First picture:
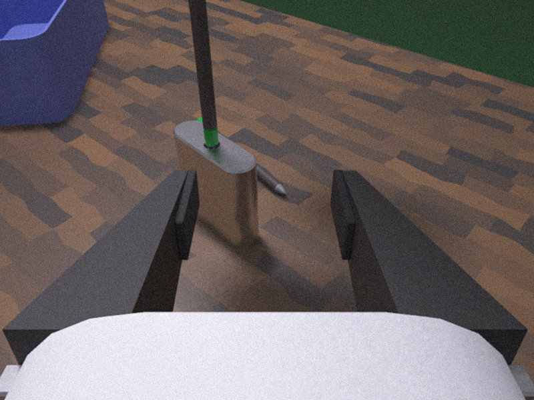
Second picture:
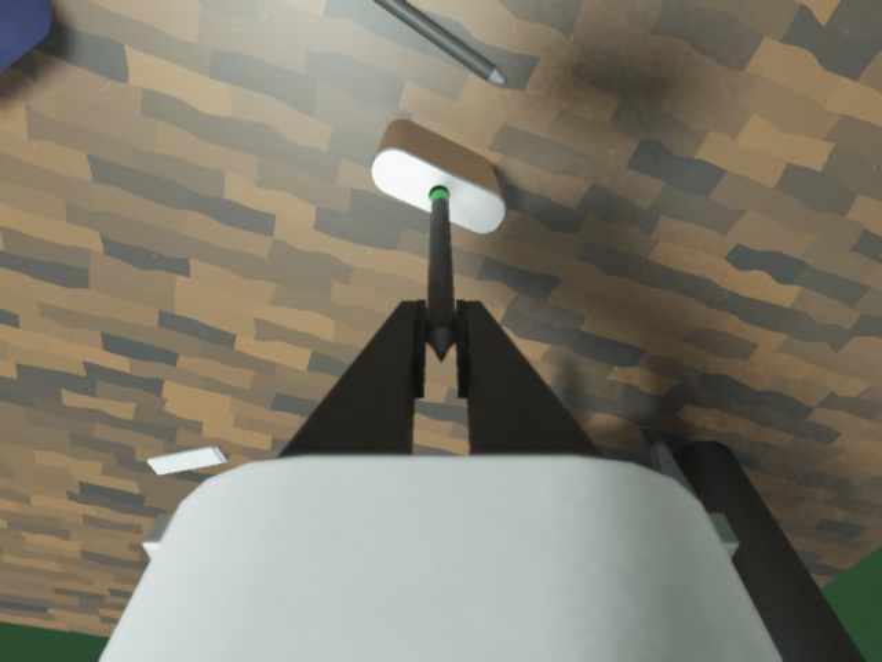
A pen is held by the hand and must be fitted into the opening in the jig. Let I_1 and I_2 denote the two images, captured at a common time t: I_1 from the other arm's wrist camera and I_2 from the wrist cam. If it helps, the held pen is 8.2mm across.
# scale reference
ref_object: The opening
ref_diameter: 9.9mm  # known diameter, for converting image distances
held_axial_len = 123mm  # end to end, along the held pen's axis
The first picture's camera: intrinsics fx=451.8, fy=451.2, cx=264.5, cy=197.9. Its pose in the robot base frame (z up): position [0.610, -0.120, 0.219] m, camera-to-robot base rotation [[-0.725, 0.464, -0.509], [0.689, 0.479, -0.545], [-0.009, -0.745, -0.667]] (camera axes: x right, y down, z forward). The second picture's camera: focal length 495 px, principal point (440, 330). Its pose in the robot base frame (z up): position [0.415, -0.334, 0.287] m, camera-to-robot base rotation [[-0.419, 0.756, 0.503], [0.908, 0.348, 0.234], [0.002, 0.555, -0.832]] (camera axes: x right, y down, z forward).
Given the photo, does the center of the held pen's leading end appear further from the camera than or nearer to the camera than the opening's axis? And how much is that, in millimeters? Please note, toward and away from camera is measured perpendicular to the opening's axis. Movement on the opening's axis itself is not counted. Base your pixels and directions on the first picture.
nearer, 0.8 mm
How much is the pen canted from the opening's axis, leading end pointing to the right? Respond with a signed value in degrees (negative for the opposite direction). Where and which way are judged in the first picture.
0
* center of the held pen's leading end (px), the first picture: (211, 143)
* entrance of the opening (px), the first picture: (211, 144)
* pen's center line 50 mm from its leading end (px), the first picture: (203, 63)
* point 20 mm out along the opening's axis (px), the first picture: (208, 115)
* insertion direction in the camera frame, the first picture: [0.01, 0.75, 0.67]
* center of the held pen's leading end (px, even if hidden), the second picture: (439, 197)
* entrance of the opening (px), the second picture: (438, 195)
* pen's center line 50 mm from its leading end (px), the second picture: (440, 241)
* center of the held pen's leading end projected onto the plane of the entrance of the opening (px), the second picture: (439, 196)
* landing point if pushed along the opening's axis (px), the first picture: (212, 145)
